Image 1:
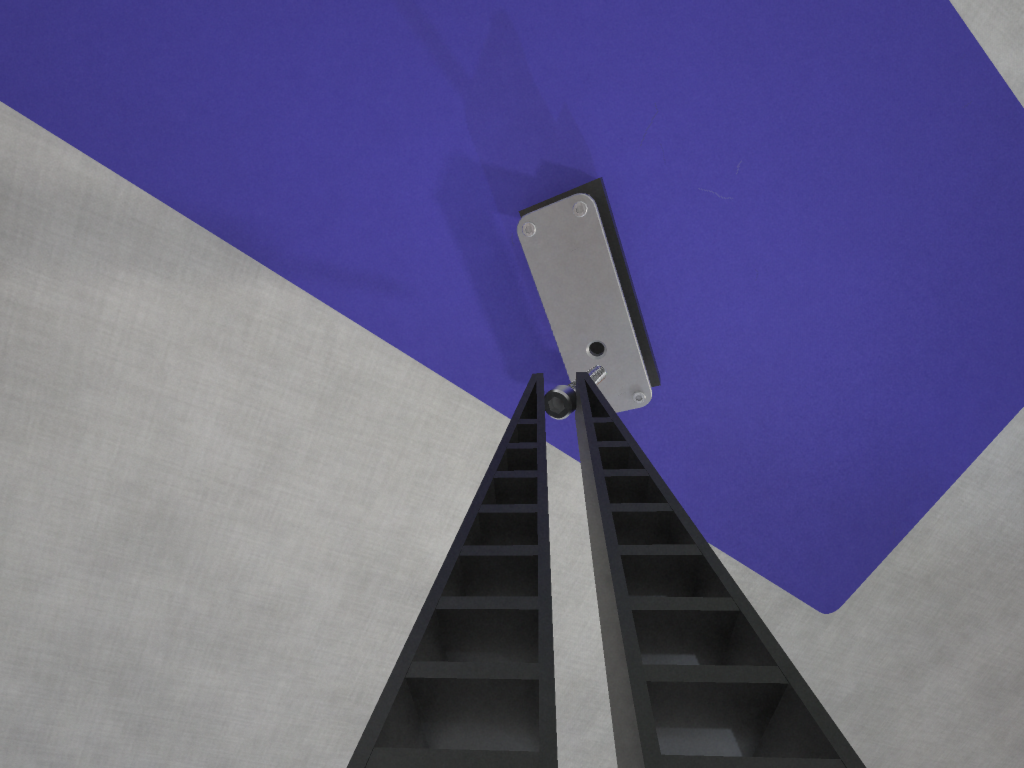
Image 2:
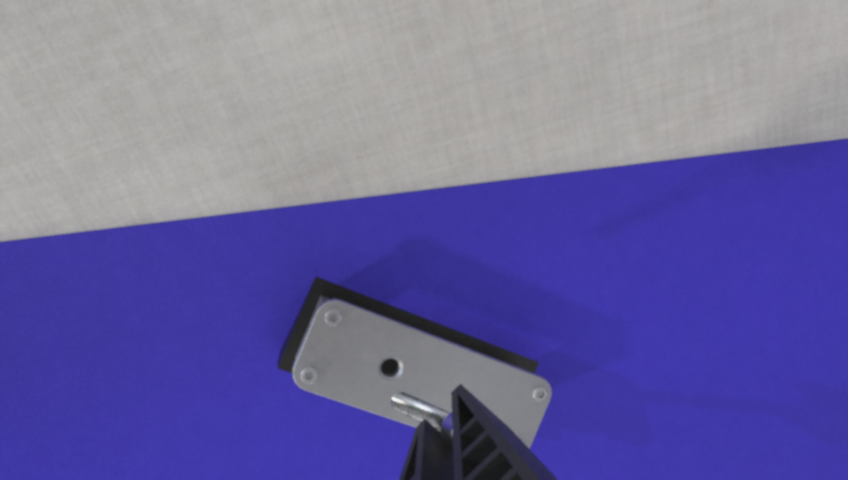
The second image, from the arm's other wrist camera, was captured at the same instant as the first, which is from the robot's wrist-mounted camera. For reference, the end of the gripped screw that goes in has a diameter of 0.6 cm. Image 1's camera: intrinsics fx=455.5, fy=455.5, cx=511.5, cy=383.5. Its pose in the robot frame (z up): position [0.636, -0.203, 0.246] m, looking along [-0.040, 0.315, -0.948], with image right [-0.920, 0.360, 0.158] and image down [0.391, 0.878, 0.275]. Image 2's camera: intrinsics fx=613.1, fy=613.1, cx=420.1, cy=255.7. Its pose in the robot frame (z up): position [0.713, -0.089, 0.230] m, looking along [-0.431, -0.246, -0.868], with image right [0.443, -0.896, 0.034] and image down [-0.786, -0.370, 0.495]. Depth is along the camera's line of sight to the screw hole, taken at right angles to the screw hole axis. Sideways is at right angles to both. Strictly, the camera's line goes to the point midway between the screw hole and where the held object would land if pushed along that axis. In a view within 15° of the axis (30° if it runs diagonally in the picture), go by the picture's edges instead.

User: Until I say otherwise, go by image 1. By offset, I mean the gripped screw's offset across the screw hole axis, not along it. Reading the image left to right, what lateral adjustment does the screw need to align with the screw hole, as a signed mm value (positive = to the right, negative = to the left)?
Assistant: -2.9 mm

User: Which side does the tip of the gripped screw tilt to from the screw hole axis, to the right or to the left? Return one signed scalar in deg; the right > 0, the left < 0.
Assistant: 15

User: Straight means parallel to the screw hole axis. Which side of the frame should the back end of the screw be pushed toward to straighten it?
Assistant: Right

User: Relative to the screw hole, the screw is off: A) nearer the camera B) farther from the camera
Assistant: A

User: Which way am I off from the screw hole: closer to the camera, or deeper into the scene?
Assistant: Closer to the camera.

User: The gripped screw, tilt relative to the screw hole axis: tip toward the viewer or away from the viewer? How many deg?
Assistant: 5° away

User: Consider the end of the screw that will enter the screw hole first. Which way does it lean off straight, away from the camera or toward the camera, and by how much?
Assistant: Away from the camera, 5°
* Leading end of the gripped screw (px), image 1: [598, 372]
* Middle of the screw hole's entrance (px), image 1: [596, 349]
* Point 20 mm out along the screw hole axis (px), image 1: [591, 368]
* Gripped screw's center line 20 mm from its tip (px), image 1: [578, 387]
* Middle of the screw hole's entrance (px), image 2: [390, 368]
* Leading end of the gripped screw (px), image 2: [399, 401]
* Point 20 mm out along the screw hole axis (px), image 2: [402, 387]
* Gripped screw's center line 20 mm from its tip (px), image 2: [432, 417]
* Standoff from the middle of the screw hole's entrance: 24.3 mm
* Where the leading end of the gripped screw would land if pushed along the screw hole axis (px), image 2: [385, 376]
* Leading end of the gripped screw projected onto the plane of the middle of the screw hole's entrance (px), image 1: [604, 349]

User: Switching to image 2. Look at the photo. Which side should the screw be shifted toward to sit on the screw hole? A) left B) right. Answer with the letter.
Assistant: B

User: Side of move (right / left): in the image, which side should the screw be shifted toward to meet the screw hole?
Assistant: Right
